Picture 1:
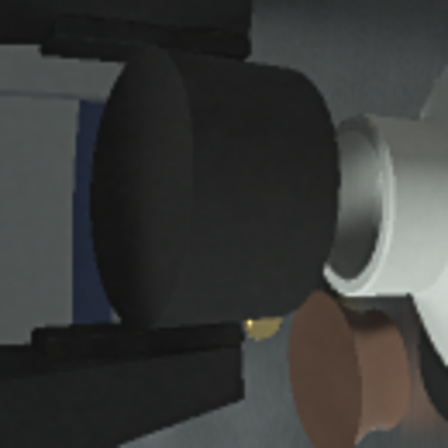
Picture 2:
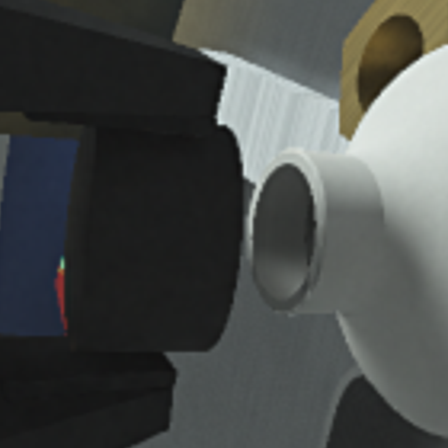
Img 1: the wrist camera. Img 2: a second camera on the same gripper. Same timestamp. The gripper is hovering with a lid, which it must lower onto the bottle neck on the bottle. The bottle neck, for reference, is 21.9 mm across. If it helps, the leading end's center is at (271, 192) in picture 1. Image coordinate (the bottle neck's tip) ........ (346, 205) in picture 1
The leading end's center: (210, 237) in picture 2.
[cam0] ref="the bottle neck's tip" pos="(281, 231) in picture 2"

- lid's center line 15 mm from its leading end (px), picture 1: (159, 188)
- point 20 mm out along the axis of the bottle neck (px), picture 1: (196, 202)
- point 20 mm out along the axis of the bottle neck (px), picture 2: (146, 227)
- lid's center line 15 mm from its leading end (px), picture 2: (100, 229)
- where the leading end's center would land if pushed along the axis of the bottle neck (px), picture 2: (278, 239)
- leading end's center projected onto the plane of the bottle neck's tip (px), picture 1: (348, 194)
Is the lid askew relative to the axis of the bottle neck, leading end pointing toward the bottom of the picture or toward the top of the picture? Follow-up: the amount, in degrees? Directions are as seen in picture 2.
down, 3 deg
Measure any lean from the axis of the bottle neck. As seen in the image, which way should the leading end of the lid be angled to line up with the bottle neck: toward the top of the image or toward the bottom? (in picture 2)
top
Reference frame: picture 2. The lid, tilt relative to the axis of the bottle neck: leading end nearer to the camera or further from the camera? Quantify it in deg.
nearer, 9 deg
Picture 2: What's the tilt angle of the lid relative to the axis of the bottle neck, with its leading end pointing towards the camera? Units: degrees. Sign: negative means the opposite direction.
+9
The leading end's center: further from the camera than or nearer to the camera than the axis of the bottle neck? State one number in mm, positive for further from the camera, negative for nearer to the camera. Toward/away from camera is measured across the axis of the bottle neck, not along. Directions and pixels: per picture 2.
+0.7
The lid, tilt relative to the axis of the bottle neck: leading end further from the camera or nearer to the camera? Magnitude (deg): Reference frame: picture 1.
further, 9 deg
